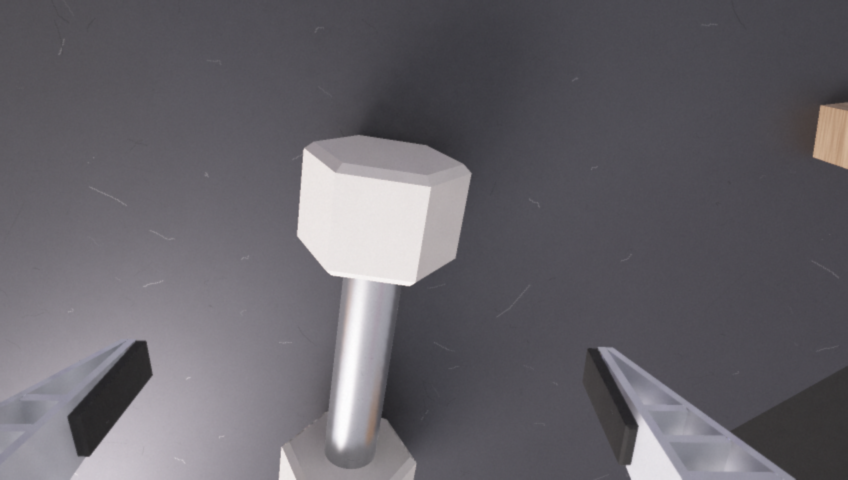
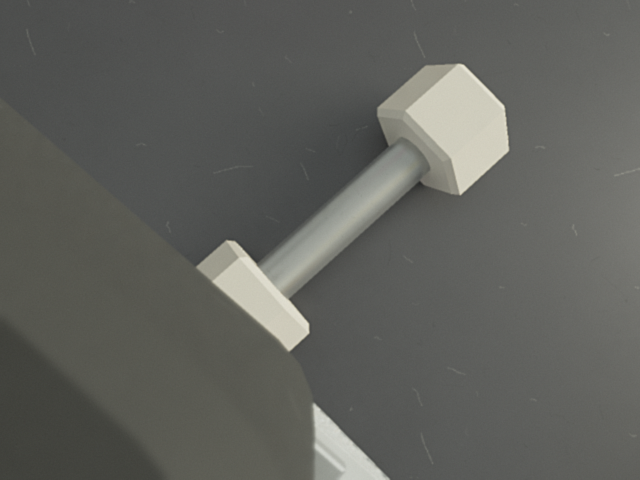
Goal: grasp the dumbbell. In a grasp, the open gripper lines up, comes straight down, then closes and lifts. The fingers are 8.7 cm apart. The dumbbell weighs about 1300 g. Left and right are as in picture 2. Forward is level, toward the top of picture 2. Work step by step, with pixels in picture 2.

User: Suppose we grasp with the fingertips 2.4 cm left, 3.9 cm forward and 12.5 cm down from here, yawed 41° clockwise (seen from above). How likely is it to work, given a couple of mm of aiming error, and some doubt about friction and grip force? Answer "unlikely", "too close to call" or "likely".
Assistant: Open fingertips: (183, 158) and (201, 315)
Their height above the table: 1.2 cm
Way in: a finger hits the dumbbell at (186, 315).
Answer: unlikely
